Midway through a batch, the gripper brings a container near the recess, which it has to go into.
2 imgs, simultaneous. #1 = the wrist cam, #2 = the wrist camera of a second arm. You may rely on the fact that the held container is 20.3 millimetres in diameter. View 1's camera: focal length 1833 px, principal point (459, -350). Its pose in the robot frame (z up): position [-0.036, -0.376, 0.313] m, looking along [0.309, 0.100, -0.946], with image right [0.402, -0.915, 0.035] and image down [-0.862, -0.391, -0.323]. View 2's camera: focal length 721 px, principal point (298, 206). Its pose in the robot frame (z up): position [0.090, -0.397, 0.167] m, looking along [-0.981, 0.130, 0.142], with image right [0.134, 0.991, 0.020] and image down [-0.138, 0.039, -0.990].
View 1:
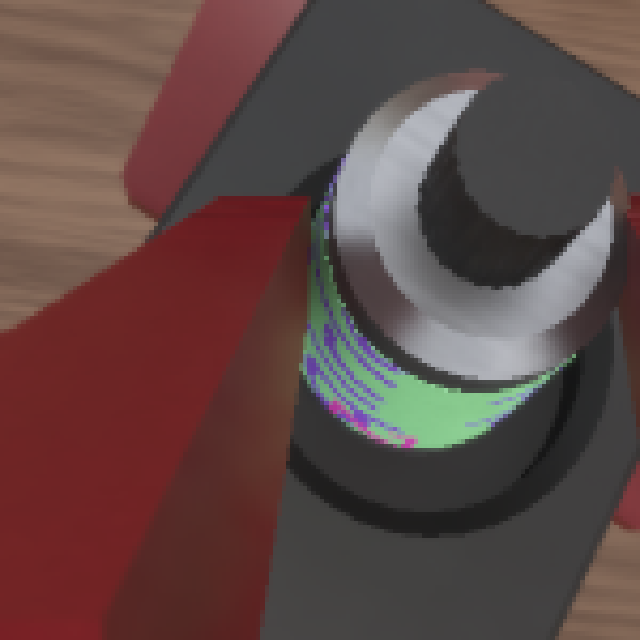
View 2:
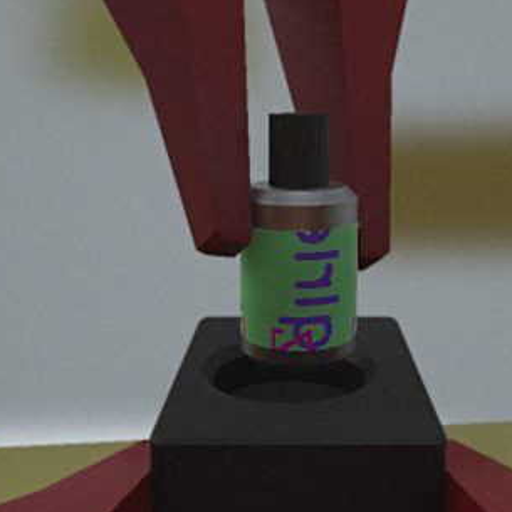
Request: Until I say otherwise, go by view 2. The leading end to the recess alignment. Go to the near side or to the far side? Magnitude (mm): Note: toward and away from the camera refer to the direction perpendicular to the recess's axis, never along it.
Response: Near side, 1 mm
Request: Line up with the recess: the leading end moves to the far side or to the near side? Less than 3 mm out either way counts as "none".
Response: none
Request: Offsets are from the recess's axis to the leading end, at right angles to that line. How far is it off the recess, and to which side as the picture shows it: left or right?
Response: 2 mm to the right
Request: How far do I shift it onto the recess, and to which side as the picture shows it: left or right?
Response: 2 mm to the left
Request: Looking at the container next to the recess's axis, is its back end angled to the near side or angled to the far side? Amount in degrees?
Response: 0 degrees
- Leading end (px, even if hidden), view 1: (408, 320)
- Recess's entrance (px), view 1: (428, 325)
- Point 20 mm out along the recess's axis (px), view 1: (483, 258)
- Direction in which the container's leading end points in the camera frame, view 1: [-0.21, 0.54, 0.82]
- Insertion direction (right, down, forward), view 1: [-0.21, 0.54, 0.82]
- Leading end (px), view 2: (298, 354)
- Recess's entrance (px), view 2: (289, 365)
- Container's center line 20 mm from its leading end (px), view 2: (298, 244)
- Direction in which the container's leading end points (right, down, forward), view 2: [0.00, 0.99, 0.16]
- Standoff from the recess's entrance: 2 mm
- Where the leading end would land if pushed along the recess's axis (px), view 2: (298, 363)
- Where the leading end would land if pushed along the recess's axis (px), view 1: (404, 325)
